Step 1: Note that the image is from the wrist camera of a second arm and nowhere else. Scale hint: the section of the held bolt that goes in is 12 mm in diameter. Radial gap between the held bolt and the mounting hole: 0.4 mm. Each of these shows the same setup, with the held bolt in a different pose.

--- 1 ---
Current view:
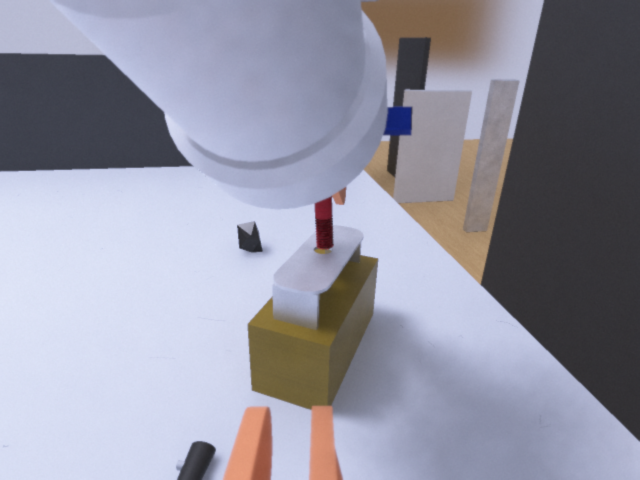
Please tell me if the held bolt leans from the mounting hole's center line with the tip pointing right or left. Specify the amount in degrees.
right, 4°
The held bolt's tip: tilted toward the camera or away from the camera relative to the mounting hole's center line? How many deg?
toward, 1°
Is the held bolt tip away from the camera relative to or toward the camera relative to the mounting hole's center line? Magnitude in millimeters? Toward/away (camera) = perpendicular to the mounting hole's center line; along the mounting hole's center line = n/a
away, 1.6 mm
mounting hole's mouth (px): [323, 249]
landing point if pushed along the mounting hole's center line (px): [325, 248]

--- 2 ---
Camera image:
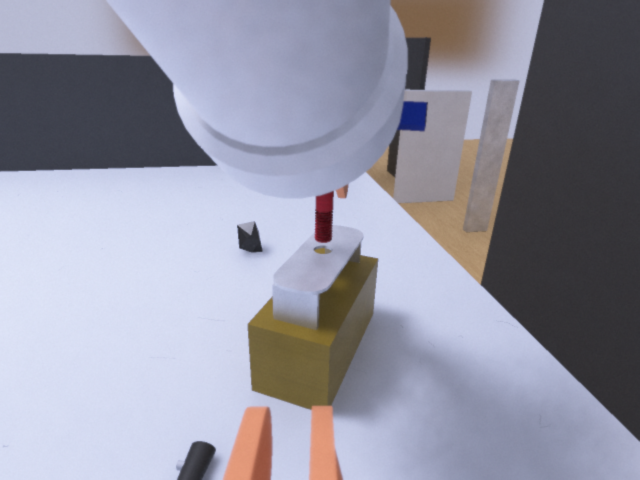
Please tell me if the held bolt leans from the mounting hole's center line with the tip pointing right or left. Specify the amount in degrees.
0°
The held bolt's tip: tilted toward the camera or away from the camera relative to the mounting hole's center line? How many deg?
0°
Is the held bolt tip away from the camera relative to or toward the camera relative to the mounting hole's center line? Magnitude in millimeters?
0.0 mm
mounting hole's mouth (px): [323, 249]
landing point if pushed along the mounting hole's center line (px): [323, 249]

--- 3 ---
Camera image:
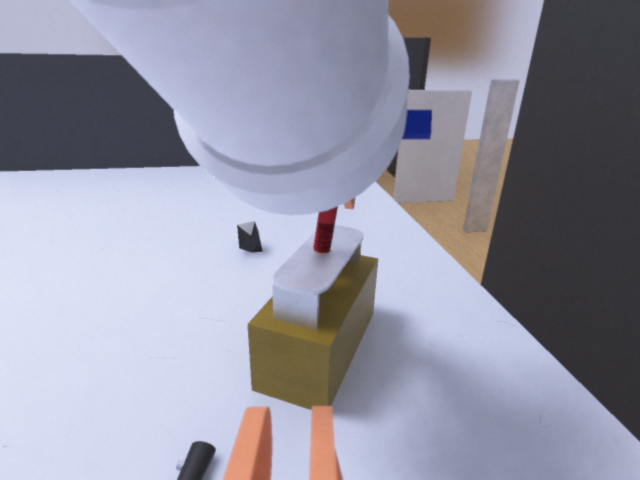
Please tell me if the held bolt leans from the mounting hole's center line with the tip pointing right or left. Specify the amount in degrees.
left, 7°
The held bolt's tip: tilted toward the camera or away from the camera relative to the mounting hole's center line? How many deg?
away, 2°
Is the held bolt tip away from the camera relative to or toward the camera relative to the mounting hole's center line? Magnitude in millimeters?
toward, 4.3 mm
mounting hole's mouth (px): [323, 249]
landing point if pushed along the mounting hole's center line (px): [321, 252]

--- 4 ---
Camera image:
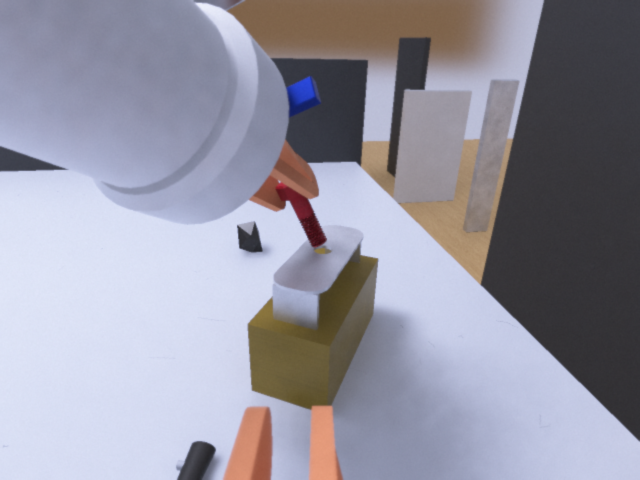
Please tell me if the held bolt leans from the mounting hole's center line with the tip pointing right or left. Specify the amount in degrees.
right, 25°
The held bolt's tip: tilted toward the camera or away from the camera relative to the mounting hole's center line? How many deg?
toward, 3°
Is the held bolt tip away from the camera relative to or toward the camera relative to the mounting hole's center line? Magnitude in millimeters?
away, 1.0 mm
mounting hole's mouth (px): [323, 249]
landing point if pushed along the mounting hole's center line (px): [319, 248]

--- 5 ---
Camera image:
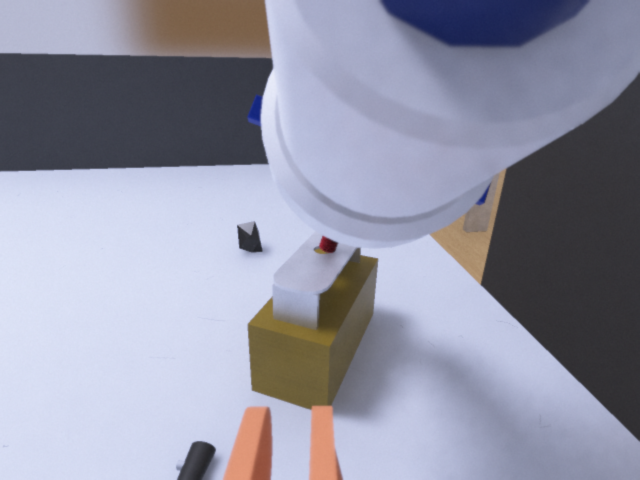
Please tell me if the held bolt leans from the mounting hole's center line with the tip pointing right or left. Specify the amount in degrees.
left, 16°
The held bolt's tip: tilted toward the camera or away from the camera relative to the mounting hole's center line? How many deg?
away, 6°
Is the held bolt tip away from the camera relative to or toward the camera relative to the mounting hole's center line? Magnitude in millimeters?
toward, 1.0 mm
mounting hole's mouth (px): [323, 249]
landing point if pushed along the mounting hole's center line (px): [327, 250]

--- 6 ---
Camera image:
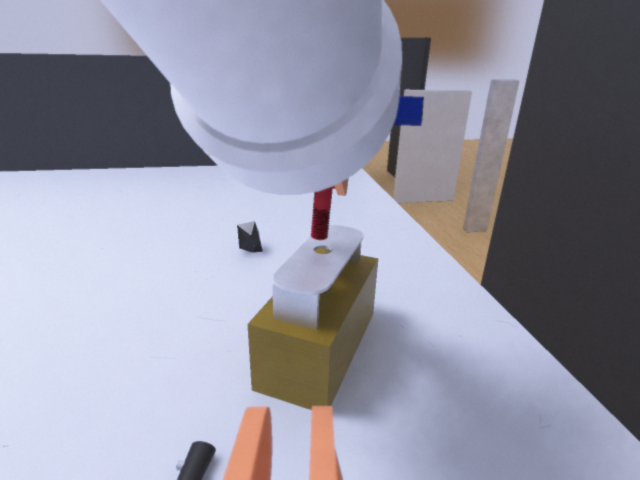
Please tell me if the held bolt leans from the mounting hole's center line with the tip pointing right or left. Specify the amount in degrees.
left, 3°
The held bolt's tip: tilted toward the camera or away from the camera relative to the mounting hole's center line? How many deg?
0°
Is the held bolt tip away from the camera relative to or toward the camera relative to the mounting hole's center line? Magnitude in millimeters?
away, 1.8 mm
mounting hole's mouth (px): [323, 249]
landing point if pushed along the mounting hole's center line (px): [318, 248]

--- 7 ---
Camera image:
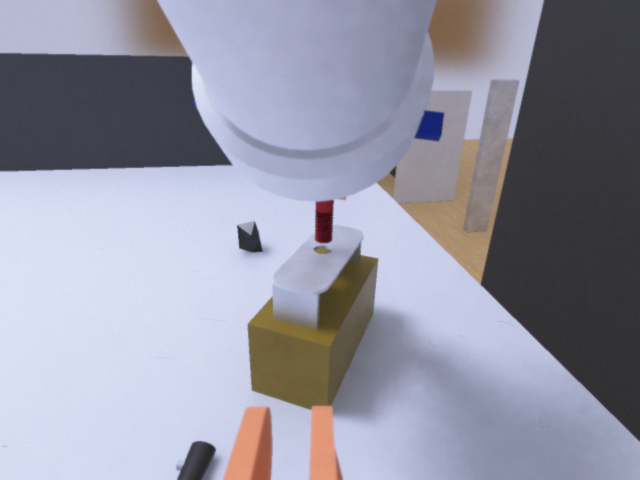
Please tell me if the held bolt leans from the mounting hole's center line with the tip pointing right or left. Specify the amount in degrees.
0°
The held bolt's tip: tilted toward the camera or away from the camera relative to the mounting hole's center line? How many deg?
0°
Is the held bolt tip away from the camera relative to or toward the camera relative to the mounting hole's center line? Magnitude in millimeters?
toward, 1.7 mm
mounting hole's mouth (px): [323, 249]
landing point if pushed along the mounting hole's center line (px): [323, 250]

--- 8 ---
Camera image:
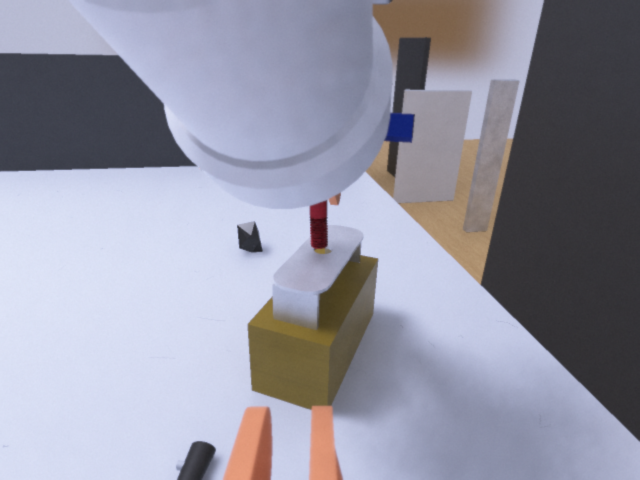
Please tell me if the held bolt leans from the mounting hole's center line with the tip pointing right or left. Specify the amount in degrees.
right, 3°
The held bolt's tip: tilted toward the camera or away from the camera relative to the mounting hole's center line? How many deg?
toward, 1°
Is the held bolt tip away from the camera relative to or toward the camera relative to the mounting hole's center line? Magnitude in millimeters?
away, 0.6 mm
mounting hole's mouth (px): [323, 249]
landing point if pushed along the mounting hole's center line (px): [319, 249]
